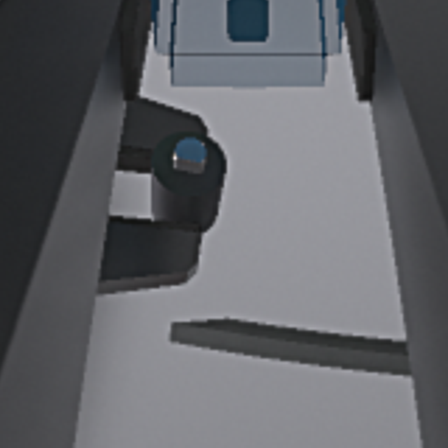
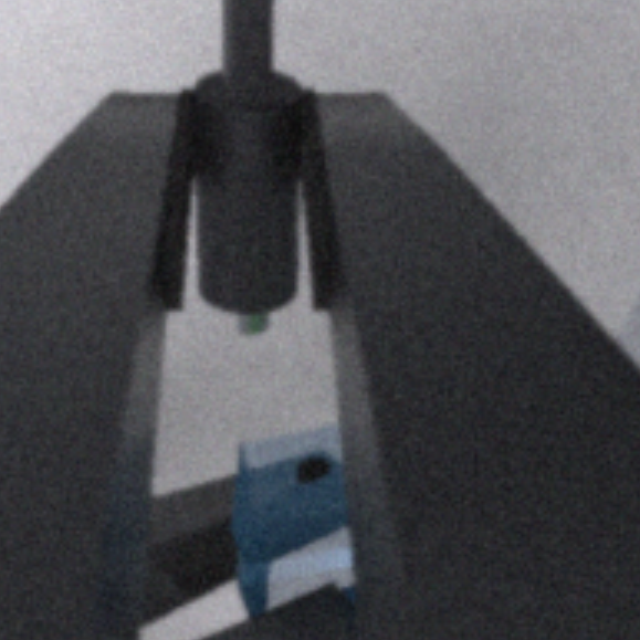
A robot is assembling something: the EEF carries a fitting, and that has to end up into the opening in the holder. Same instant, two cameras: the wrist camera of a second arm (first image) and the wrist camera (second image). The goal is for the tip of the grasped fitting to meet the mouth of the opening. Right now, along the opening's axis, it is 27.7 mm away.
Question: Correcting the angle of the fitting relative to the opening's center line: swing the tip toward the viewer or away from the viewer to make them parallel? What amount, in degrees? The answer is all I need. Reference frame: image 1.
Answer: Away, 15 deg
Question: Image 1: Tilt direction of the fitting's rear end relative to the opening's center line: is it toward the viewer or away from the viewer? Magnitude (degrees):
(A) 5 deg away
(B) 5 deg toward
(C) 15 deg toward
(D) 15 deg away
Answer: D
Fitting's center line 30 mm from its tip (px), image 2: (247, 82)
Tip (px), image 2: (248, 324)
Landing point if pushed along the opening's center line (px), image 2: (307, 510)
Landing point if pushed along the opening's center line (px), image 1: (182, 33)
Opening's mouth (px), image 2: (309, 470)
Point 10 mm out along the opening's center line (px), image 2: (290, 408)
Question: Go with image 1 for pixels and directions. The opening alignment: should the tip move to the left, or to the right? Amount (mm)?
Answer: Right, 9 mm
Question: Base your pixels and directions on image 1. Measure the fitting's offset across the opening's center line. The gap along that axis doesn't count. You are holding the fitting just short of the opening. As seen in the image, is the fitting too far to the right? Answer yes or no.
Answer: No
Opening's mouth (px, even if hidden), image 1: (247, 32)
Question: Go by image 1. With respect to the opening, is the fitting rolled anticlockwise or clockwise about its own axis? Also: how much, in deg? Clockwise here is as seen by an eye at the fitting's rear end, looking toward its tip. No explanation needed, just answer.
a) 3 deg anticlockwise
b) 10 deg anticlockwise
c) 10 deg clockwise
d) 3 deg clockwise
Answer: b
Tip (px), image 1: (190, 152)
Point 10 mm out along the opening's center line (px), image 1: (247, 79)
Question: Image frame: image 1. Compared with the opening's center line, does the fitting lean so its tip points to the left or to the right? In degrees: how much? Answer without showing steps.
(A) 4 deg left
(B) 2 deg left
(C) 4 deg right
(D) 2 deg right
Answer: C
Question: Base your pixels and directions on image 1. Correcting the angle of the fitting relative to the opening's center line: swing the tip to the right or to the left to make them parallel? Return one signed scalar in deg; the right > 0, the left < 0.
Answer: -4
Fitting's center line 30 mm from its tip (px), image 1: (184, 209)
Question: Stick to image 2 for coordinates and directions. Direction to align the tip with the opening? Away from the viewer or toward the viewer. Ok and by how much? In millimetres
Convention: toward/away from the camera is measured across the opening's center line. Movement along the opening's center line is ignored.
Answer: Away, 9 mm
